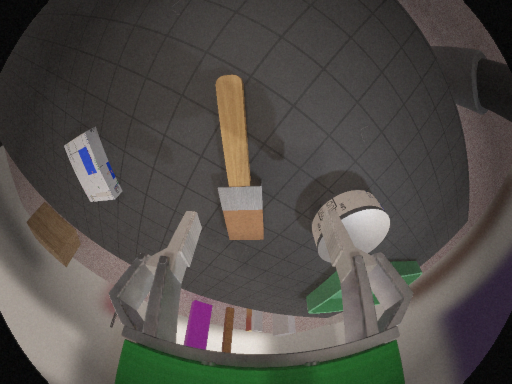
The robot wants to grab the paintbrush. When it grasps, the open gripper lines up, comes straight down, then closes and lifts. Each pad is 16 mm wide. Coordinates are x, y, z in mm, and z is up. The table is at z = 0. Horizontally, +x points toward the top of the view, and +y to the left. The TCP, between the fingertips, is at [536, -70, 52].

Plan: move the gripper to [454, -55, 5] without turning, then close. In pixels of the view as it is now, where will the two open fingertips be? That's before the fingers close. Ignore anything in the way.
[211, 241] and [283, 241]

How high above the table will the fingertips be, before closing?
5 mm

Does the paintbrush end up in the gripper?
No
